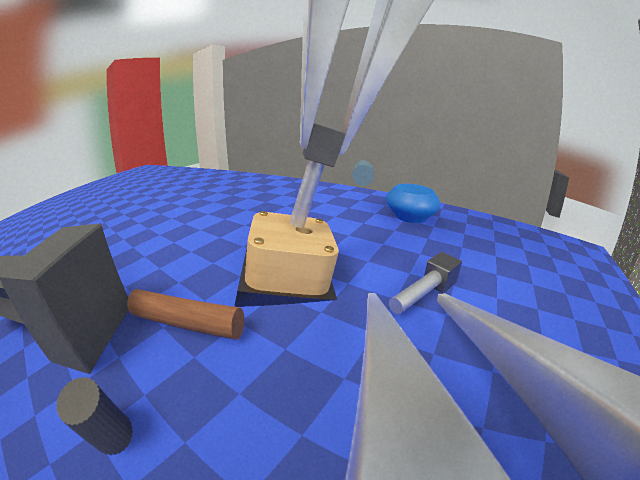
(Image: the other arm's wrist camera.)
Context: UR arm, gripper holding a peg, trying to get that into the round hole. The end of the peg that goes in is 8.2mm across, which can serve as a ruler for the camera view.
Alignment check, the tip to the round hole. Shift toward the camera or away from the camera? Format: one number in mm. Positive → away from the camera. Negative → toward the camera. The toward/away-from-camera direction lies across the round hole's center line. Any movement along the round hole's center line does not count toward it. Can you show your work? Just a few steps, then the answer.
Tip at (296, 224), round hole at (304, 230)
Gap along the axis ≈ 3.4 mm
Pushed straight in, it lands at (295, 230)
Its miss has a component of 1.5 px toward the camera
Scale that way ≈ 0.74 px/mm
Offset = 1.5 / 0.74 = 2.0 mm
So: +2.0
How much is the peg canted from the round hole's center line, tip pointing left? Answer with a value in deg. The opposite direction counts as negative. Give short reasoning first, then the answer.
Tip at (296, 224)
50 mm back along its center line: (327, 131)
If it were straight, that would be at (314, 128)
The difference has a component of 12.7 px right
At about 2.11 px/mm, that's 12.7 / 2.11 = 6.0 mm
Its tail end leans asin(6.0 / 50) = 7° that way, so its tip points left
So: +7
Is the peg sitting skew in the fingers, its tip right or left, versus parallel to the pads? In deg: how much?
7° left
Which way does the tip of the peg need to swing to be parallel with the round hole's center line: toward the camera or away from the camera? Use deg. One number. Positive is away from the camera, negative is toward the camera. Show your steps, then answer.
If it were straight, the peg would be seen about 68° from end-on
It's seen about 68° from end-on
Its tail end leans 68 - 68 = 0°
So: 0
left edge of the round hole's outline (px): (296, 228)
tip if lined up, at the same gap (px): (305, 224)
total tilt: 7°
